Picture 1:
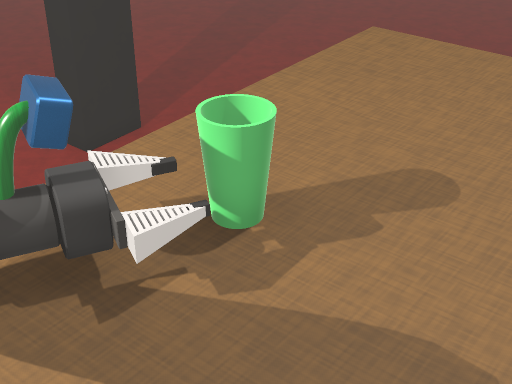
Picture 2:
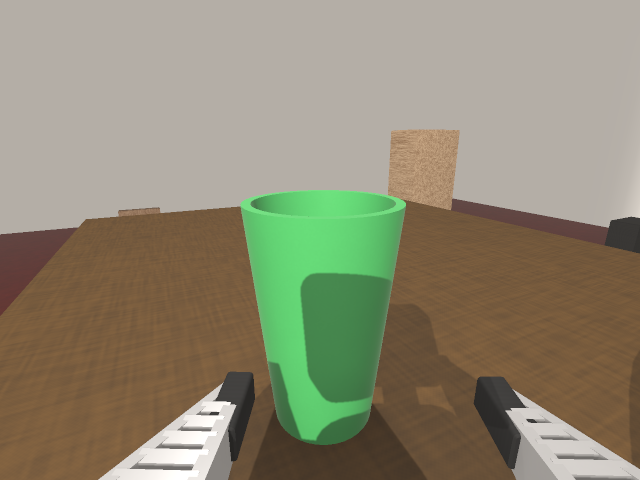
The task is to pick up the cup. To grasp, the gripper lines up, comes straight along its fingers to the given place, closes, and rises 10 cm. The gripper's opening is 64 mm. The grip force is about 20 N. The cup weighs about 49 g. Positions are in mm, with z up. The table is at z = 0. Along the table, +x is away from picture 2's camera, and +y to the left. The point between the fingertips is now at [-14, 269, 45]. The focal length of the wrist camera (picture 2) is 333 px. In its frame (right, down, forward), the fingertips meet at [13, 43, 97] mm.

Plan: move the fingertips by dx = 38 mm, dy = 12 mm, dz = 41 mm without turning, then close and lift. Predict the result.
It's held firmly, and lifts cleanly.

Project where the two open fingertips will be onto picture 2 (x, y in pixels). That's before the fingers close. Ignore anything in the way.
[233, 220] and [409, 221]
